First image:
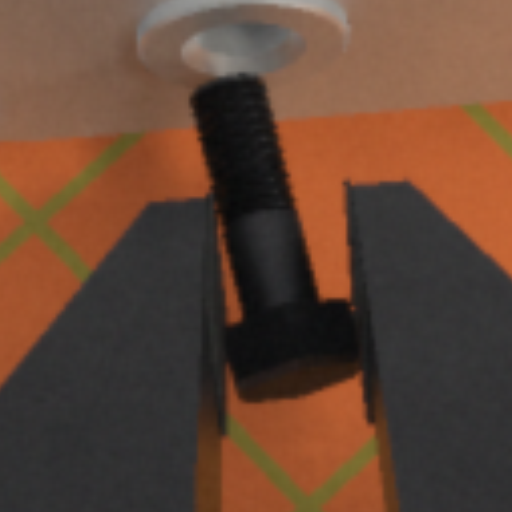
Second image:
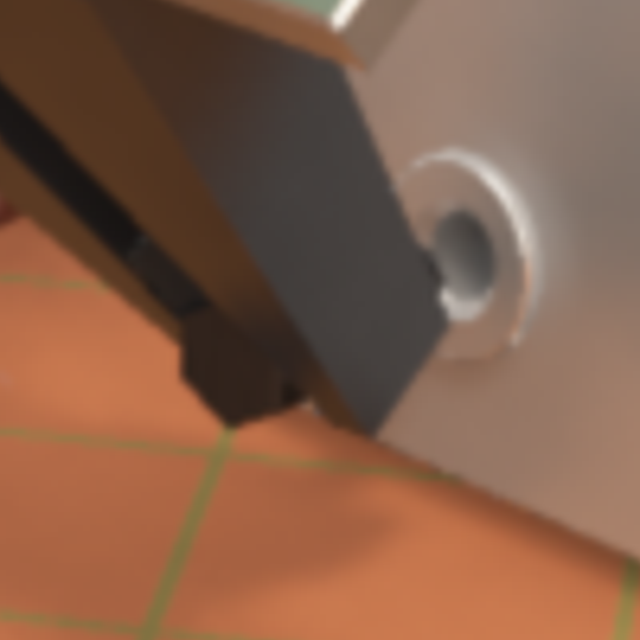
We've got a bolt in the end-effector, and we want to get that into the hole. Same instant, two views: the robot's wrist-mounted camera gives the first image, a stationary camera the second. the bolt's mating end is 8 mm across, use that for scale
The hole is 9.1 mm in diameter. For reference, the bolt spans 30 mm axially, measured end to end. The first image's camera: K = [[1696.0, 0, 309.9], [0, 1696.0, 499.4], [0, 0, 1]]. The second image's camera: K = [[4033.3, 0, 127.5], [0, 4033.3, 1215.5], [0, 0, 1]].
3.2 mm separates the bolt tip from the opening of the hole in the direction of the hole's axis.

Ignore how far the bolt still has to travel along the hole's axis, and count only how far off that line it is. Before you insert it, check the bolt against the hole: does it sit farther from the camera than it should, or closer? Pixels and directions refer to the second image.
Farther

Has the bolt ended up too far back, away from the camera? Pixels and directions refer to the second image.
Yes

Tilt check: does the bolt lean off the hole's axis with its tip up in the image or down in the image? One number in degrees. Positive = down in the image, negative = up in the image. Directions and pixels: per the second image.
-5

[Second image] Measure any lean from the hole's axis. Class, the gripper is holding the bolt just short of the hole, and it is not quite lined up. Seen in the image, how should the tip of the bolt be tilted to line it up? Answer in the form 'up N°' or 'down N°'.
down 5°

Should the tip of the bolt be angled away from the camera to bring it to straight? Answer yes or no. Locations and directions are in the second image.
no

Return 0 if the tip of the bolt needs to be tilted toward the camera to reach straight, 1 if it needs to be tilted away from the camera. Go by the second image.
0
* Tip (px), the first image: (226, 90)
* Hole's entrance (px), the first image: (243, 50)
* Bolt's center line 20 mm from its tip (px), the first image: (275, 281)
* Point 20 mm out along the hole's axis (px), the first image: (259, 246)
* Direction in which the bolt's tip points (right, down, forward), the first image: [-0.24, -0.96, 0.15]
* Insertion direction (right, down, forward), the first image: [-0.08, -0.98, 0.17]
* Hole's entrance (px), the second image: (452, 260)
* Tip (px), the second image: (413, 276)
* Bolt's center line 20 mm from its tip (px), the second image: (292, 332)
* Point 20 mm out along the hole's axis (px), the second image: (307, 302)
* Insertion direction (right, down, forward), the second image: [0.75, -0.34, 0.57]
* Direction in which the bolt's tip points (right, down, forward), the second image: [0.63, -0.42, 0.65]
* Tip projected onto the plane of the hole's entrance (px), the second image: (436, 270)
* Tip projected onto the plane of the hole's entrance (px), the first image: (224, 59)
